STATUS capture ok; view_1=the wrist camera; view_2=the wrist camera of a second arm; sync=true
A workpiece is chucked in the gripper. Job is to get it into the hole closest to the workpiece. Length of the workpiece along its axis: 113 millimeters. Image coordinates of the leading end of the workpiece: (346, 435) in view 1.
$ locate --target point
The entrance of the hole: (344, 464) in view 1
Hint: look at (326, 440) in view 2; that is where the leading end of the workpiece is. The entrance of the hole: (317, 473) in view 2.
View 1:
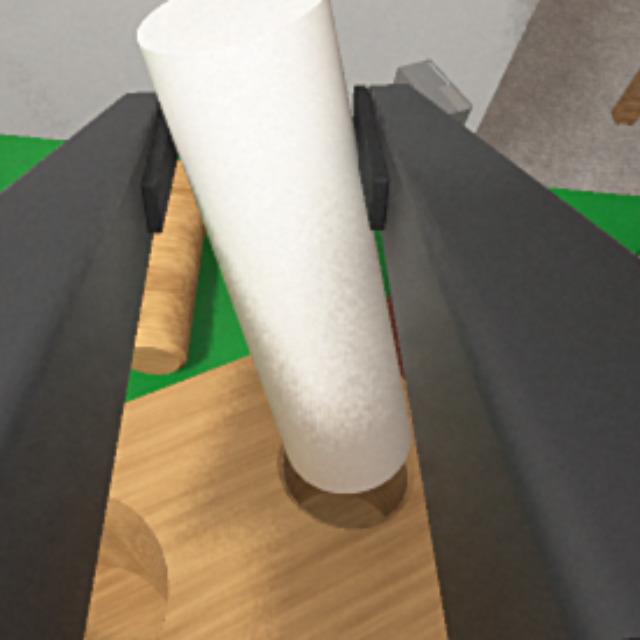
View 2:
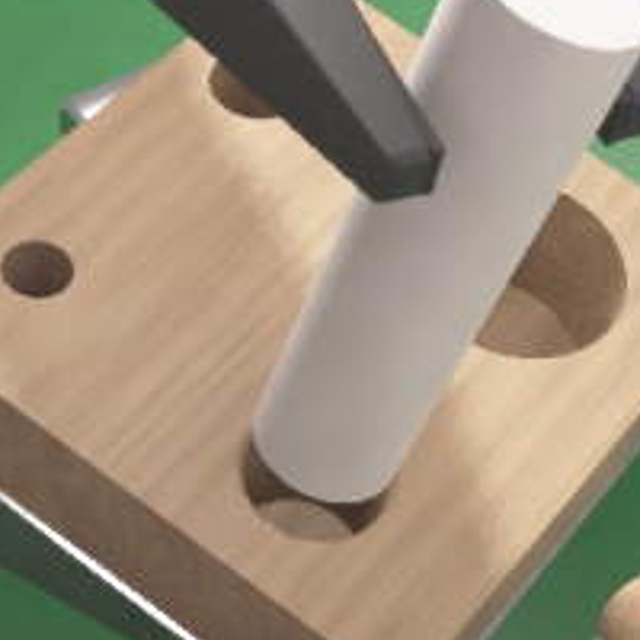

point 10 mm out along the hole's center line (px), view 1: (346, 440)
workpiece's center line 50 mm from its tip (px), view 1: (307, 290)
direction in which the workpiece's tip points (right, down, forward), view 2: [-0.33, 0.52, 0.79]
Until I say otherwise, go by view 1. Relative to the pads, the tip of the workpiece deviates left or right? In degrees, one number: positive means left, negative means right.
-12
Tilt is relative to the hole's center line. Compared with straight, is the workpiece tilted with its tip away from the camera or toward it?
It's tilted with its tip away from the camera.
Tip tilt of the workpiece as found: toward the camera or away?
As found, the tip is tilted 3° away from the camera.
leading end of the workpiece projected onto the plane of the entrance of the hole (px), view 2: (317, 472)
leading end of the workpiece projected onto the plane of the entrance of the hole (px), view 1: (344, 464)
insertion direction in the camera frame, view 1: [0.07, 0.82, 0.57]
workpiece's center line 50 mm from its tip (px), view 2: (414, 270)
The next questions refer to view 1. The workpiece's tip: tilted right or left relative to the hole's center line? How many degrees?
right, 11°
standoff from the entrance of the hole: 12.2 mm
